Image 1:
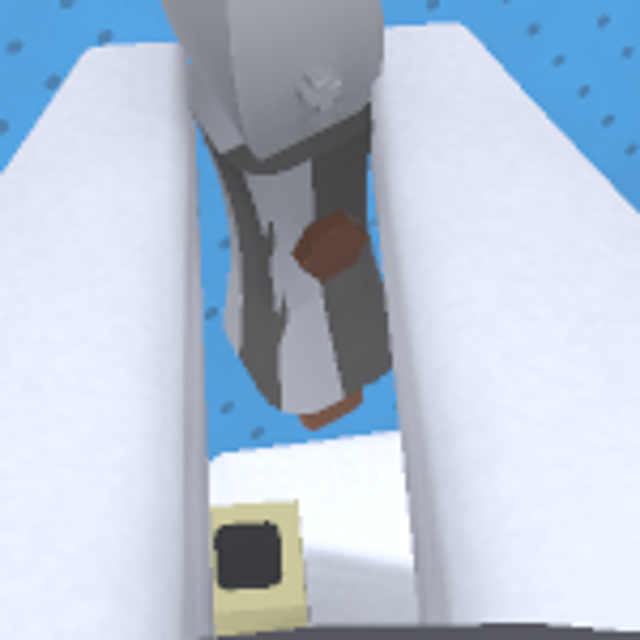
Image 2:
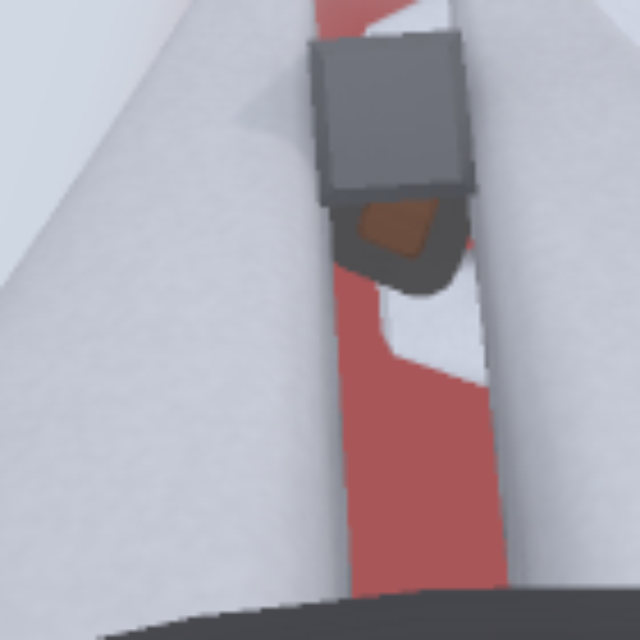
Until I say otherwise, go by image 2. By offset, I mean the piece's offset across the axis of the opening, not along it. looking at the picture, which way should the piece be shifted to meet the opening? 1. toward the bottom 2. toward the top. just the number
2
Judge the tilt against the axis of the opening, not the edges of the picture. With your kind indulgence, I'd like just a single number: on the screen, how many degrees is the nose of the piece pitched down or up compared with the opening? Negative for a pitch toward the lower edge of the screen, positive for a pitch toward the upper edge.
-2°
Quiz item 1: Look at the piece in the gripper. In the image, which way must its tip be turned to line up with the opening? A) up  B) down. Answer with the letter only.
A
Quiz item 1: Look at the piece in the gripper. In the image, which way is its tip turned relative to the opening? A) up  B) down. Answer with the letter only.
B
